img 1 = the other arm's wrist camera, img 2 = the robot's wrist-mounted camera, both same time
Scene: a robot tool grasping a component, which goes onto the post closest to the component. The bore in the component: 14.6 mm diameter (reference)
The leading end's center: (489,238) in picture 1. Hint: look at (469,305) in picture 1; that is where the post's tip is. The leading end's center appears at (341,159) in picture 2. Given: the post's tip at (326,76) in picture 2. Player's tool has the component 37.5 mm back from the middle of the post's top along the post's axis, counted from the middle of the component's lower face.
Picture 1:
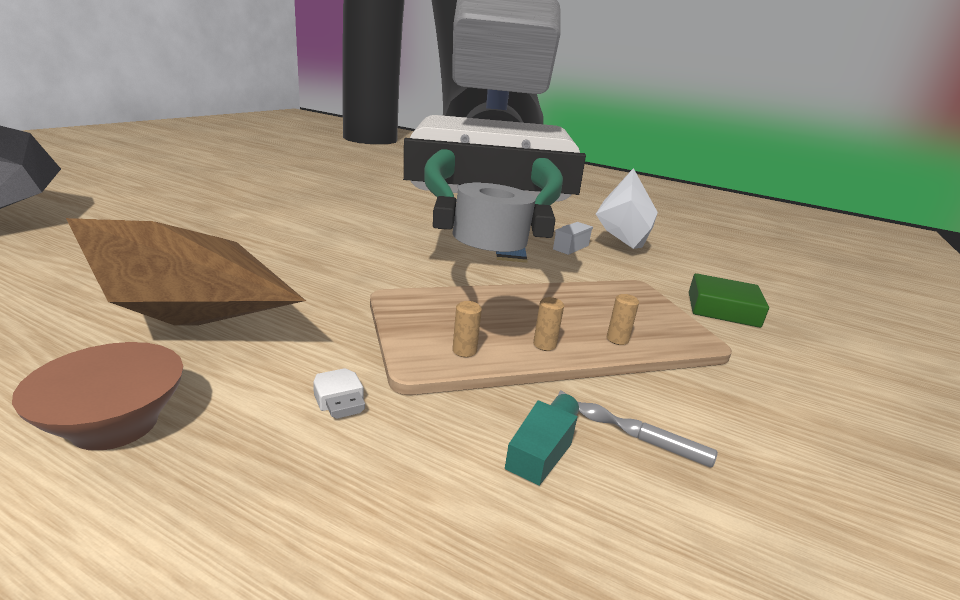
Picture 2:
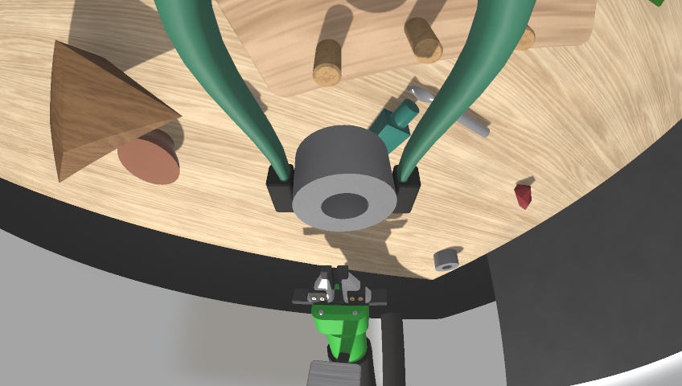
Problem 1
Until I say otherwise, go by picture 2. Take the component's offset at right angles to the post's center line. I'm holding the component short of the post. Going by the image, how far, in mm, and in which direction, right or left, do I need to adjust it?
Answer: 6.1 mm, left
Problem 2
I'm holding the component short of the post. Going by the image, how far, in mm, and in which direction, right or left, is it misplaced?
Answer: 6.1 mm, right
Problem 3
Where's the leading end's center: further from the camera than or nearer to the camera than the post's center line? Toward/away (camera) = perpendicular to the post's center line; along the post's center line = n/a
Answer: Further
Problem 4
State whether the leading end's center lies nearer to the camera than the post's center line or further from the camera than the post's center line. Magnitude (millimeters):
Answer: Further, 9.1 mm
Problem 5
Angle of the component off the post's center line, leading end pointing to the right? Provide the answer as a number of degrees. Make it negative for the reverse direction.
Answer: -2
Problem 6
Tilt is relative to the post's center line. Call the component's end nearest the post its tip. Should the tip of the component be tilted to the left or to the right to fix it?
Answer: The tip should be tilted to the right.
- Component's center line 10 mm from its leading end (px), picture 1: (493,215)
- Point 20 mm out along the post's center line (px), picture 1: (473,266)
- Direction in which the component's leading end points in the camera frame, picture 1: [-0.14, 0.90, 0.42]
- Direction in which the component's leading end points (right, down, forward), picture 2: [-0.05, -0.81, 0.58]
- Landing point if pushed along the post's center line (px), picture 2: (341,94)
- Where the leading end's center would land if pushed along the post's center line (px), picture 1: (481,316)
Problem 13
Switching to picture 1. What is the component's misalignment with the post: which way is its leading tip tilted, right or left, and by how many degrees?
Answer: Left, 2 degrees
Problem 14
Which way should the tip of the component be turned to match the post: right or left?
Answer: Right
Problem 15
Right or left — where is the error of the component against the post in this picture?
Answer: Right
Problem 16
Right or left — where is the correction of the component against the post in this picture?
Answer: Left
